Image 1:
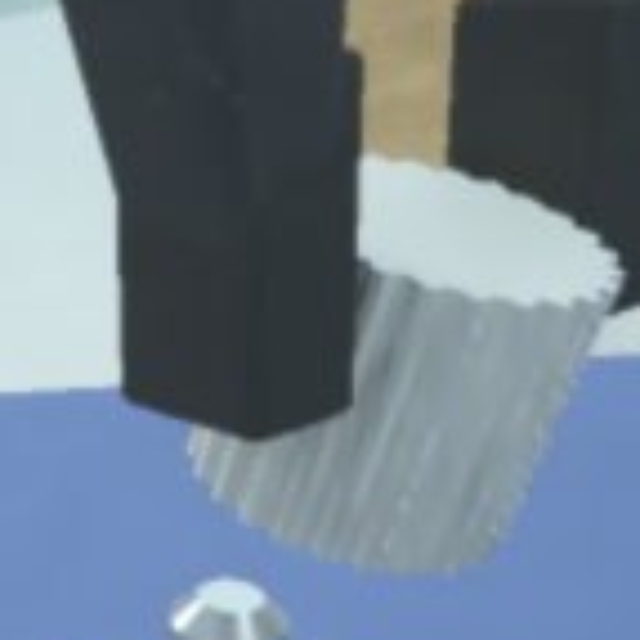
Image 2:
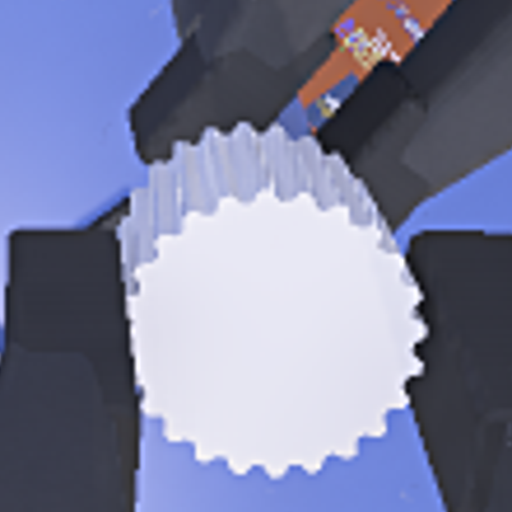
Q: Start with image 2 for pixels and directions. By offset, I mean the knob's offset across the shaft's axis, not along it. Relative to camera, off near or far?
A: Near
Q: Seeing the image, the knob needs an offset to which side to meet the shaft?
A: The right
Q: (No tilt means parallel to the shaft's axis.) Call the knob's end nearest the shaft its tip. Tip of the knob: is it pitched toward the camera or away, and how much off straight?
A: Away, 11.2°
